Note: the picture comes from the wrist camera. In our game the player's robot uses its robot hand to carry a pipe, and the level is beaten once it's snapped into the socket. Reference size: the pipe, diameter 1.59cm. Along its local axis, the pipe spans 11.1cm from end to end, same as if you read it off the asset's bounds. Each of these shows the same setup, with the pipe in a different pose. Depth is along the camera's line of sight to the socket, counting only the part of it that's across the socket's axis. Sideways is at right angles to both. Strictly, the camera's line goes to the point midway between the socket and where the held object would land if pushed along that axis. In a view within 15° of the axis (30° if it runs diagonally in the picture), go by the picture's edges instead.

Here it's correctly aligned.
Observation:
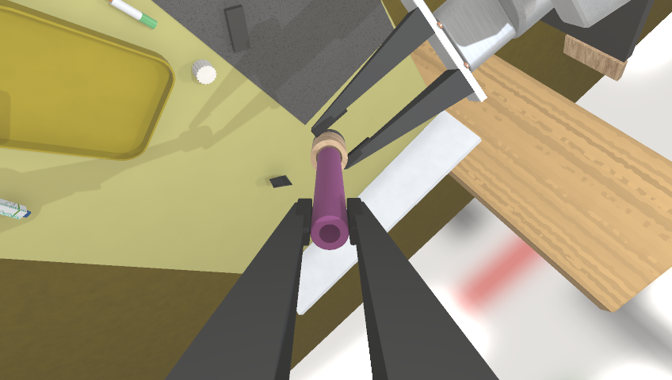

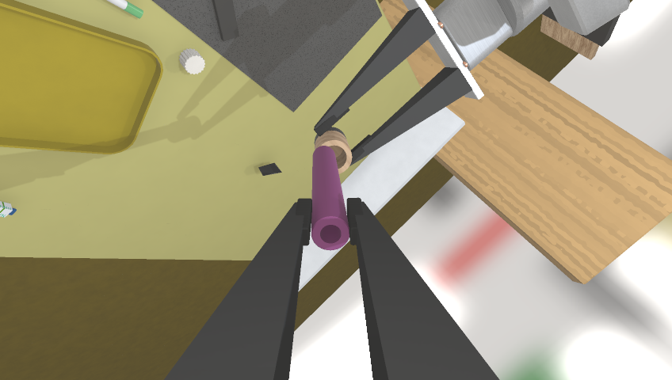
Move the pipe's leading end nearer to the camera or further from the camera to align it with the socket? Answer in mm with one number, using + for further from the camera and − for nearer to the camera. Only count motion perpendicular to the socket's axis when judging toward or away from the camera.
3.7

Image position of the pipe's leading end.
[324, 156]

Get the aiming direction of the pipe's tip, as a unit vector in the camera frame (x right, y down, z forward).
[-0.06, -0.37, 0.93]

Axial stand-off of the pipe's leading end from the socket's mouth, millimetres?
4.5 mm

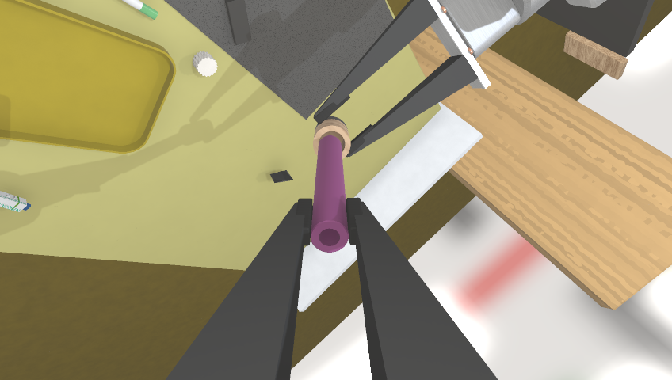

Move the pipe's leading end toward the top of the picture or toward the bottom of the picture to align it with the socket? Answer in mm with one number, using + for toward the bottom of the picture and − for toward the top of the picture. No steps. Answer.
-1.2

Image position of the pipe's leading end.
[329, 146]

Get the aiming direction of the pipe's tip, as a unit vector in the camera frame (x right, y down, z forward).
[-0.01, -0.45, 0.90]

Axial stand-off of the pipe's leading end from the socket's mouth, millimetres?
Hard to tell from nearly end-on: about 0 to 8 mm. A look from the side would help.

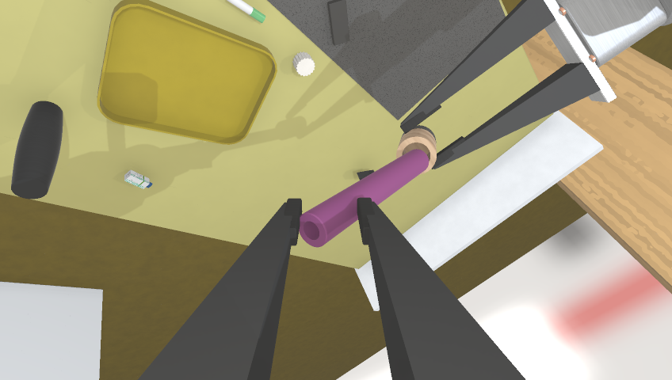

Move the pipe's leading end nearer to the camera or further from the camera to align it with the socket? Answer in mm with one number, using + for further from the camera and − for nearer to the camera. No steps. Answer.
-2.2

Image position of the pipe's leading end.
[417, 160]

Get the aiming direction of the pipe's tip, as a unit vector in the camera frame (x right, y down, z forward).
[0.57, -0.32, 0.75]

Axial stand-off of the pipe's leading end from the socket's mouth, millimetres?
3.0 mm

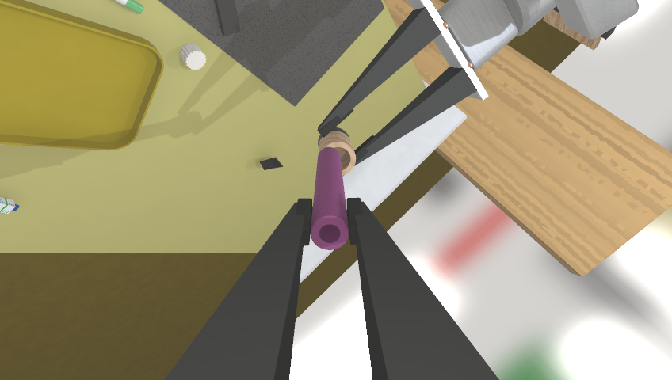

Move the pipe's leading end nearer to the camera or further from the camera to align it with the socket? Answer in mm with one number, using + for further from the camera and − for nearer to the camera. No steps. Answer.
3.7

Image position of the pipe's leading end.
[329, 158]

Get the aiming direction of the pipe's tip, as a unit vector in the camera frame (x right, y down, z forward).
[-0.02, -0.36, 0.93]

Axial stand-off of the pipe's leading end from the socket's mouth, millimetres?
3.8 mm

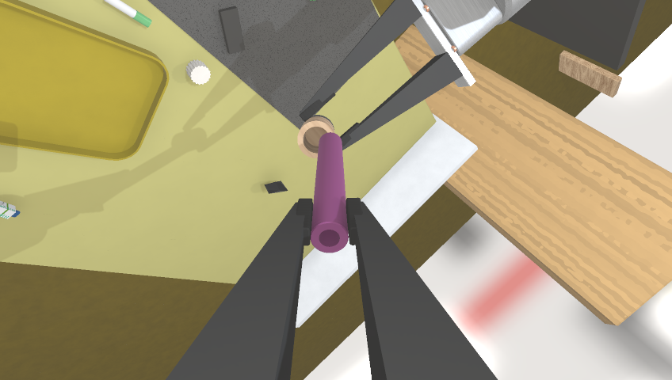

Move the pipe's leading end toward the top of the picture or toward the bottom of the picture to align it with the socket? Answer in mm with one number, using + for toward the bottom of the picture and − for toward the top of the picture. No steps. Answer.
-2.2

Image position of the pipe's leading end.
[330, 143]

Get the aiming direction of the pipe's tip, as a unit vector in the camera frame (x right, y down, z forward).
[-0.01, -0.47, 0.88]

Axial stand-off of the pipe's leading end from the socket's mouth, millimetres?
Hard to tell from nearly end-on: about 0 to 9 mm. A look from the side would help.

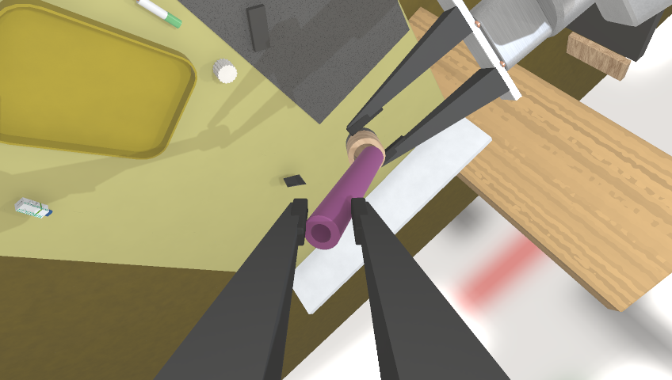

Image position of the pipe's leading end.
[371, 157]

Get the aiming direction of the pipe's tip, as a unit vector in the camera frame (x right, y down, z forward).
[0.28, -0.36, 0.89]

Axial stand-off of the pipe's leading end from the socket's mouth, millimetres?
5.3 mm

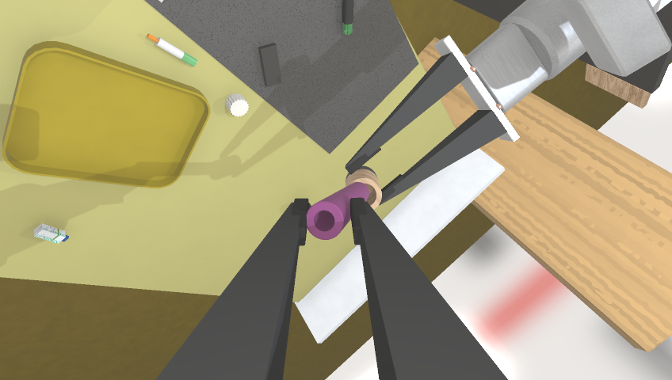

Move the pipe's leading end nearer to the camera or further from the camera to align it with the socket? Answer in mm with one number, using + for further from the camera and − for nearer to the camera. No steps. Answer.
3.1

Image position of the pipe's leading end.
[357, 193]

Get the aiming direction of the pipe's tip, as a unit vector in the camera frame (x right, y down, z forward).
[0.18, -0.09, 0.98]

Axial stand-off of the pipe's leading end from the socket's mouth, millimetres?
2.2 mm
